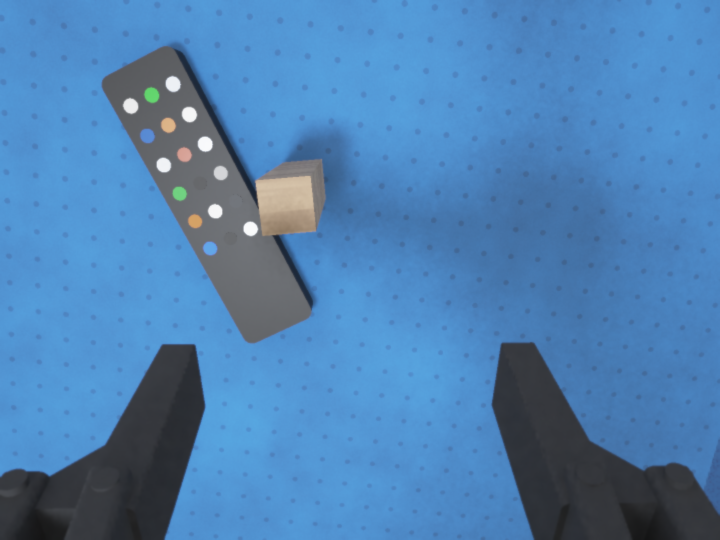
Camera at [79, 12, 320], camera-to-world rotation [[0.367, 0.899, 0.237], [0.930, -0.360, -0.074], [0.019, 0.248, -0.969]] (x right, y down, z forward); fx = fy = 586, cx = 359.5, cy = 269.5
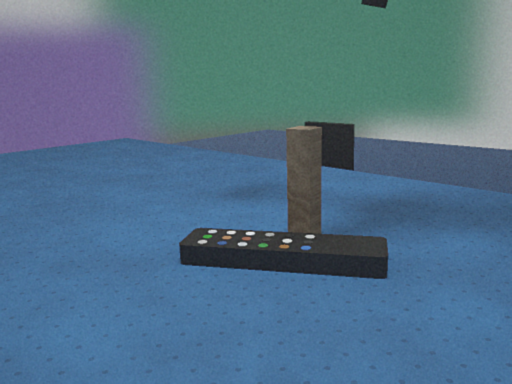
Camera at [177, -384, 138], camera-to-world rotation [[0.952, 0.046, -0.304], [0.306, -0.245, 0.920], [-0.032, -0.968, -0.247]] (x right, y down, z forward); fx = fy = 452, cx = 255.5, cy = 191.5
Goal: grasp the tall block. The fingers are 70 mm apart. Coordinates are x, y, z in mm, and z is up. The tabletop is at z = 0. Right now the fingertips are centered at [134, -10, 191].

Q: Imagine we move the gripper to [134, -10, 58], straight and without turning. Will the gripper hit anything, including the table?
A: No

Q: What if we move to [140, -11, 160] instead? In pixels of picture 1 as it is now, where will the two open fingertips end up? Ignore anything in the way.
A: [233, 350] and [474, 349]

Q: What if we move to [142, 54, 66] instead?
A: [412, 221] and [571, 220]

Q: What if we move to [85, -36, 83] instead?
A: [153, 178] and [329, 178]

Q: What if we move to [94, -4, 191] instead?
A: [148, 208] and [466, 207]

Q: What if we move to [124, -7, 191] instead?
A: [192, 335] and [492, 334]

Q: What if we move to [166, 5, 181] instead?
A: [314, 443] and [577, 440]

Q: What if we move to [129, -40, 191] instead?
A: [77, 403] and [370, 401]

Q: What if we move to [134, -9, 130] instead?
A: [248, 298] and [455, 298]
